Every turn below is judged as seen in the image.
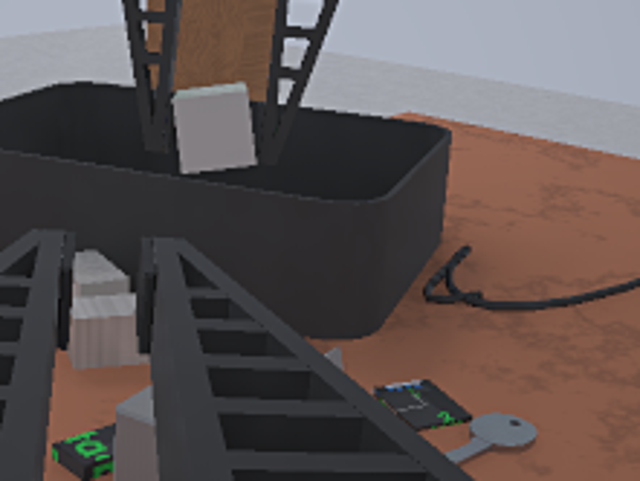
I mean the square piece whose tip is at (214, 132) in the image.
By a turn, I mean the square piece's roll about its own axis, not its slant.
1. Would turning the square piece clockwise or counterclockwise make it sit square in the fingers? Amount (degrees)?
13.2 deg clockwise
